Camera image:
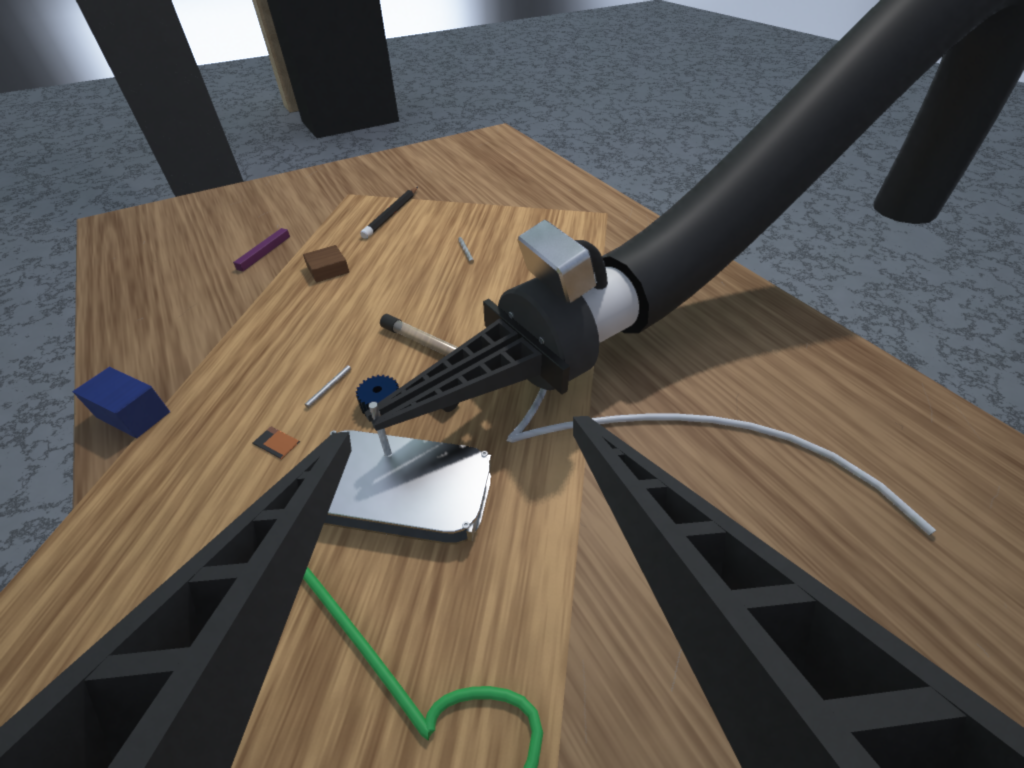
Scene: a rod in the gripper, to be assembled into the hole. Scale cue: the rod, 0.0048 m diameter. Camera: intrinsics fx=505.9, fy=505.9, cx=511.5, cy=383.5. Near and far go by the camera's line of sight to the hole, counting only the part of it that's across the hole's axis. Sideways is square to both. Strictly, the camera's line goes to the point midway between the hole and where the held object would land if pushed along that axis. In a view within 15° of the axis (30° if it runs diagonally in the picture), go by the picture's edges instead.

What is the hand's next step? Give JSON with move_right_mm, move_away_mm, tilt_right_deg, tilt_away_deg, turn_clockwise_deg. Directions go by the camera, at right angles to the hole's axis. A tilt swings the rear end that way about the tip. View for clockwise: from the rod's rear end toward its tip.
{"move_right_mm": -0.1, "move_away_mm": 0.0, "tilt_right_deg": 0, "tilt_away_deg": 0, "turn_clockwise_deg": 0}
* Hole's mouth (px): (388, 454)
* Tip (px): (387, 452)
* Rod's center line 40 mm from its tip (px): (375, 412)
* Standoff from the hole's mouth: 0.14 cm
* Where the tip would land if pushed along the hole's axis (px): (388, 454)
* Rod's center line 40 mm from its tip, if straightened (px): (375, 413)
